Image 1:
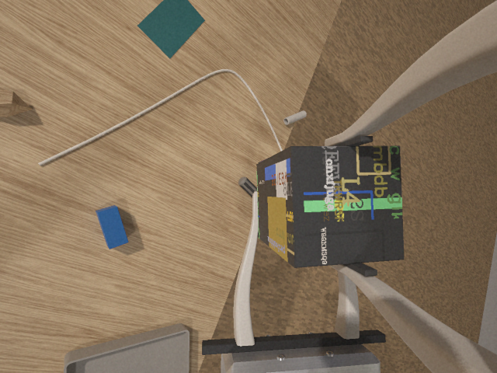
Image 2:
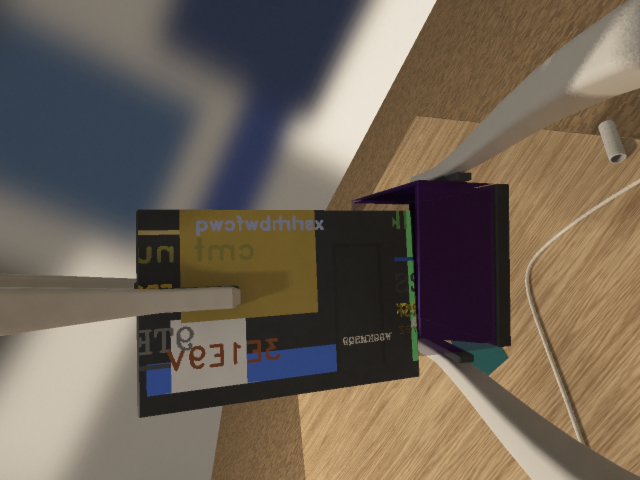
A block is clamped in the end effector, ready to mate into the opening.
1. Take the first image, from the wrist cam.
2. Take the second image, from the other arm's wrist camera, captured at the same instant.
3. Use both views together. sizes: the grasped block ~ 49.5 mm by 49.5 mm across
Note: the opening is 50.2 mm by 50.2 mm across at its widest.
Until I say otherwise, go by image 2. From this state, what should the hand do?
Twist the block 3 deg clockwise, as seen from its rear end. Move the block 0.89 cm toward the top of the picture and 0.07 cm away from the viewer. Then guide it straight in.
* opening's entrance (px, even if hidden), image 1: (304, 197)
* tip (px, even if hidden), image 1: (292, 199)
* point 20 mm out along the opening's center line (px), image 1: (316, 198)
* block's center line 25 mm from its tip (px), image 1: (305, 200)
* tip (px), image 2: (379, 287)
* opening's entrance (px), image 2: (378, 263)
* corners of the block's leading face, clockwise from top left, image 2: (351, 228), (410, 212), (419, 373), (356, 341)
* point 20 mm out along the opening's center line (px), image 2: (327, 264)
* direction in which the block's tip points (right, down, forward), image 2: [0.96, -0.02, 0.29]
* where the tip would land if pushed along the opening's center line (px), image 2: (380, 287)
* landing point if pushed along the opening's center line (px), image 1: (292, 199)
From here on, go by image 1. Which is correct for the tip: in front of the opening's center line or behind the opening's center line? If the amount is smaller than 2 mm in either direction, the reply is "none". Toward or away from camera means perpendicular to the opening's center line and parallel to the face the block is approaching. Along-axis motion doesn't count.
in front
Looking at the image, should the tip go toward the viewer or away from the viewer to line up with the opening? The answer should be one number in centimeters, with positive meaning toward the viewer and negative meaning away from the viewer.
-0.87
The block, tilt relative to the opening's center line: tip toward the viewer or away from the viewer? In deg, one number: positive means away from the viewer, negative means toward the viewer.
1
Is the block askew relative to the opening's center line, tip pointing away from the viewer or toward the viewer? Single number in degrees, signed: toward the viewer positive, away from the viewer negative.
-1
